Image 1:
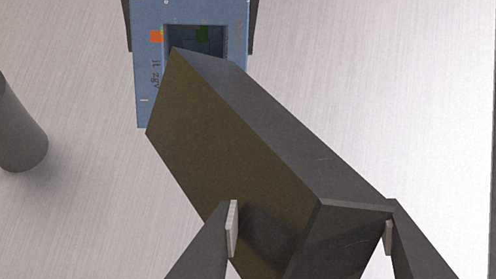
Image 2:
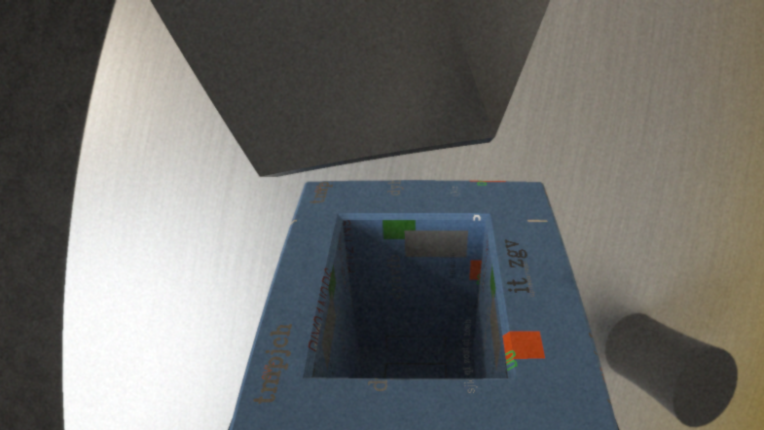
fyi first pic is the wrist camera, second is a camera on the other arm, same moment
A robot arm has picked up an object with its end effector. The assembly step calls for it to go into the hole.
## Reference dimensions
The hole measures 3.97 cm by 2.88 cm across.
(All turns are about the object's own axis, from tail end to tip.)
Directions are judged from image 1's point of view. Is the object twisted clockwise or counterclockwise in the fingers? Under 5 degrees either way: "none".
clockwise

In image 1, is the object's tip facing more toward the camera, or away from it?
away
